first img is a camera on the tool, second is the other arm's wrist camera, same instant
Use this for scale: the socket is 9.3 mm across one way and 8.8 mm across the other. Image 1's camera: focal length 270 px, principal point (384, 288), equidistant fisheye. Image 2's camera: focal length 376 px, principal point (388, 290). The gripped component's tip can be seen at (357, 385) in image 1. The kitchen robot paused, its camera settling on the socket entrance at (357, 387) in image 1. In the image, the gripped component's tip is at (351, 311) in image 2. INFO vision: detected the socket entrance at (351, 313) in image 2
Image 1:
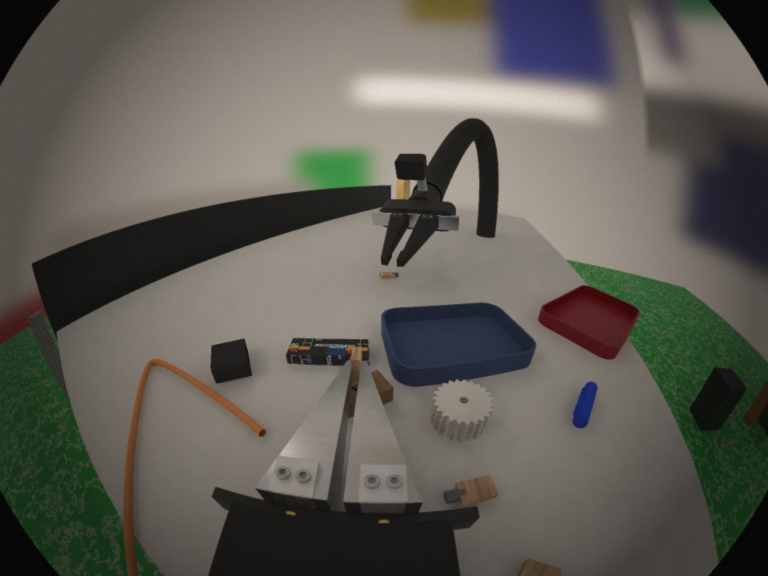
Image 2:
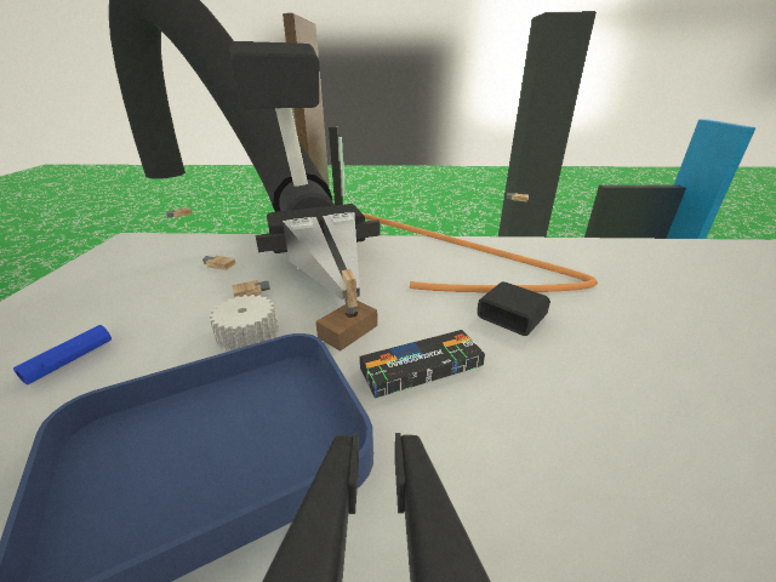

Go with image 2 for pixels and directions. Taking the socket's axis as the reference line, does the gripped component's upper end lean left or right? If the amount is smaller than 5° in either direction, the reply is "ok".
ok
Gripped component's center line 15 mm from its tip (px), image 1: (357, 368)
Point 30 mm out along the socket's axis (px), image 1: (356, 353)
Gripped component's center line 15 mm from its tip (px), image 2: (350, 291)
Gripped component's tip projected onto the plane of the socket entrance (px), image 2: (351, 313)
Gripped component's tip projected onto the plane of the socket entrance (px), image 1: (358, 387)
